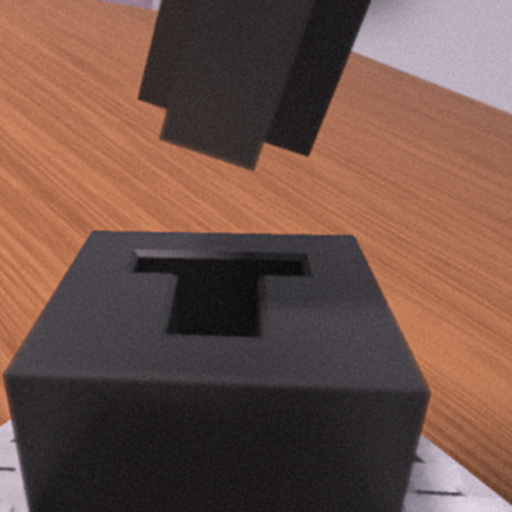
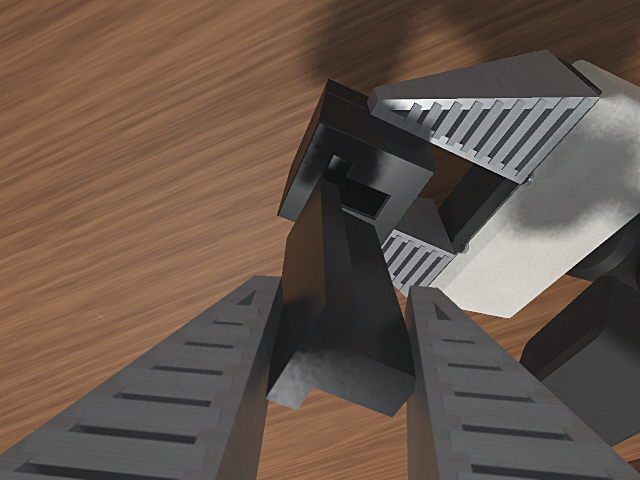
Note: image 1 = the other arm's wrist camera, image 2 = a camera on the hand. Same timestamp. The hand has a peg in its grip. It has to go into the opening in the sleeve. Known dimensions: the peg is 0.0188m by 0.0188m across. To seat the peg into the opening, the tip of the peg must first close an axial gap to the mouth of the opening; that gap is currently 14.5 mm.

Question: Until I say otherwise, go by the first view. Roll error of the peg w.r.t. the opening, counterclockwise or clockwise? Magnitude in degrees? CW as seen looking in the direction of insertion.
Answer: Clockwise, 4.8°

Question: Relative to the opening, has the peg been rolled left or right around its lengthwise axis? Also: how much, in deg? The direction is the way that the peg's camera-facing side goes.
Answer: Left, 4.8°

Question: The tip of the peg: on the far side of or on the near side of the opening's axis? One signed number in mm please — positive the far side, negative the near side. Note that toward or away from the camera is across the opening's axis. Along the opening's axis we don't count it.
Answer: 3.7

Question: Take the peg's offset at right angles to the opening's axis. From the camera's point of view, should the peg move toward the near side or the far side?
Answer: Toward the near side.

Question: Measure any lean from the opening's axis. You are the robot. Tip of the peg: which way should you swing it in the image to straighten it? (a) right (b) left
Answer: a

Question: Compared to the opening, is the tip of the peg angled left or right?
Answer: Left.

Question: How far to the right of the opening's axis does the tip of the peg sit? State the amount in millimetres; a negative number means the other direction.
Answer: -0.2

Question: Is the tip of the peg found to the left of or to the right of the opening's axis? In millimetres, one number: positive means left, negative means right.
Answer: 0.2

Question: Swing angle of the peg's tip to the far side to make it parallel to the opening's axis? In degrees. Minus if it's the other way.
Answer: -0.3
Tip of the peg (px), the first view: [218, 135]
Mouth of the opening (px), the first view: [216, 287]
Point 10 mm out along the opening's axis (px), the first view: [218, 192]
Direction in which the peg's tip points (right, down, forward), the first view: [-0.27, 0.82, 0.51]
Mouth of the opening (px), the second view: [351, 195]
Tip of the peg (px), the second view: [335, 223]
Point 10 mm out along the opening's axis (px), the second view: [349, 217]
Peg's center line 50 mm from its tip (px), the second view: [350, 356]
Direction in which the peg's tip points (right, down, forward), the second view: [-0.01, -0.44, 0.90]
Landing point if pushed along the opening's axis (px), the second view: [338, 191]
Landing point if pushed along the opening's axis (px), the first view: [215, 273]
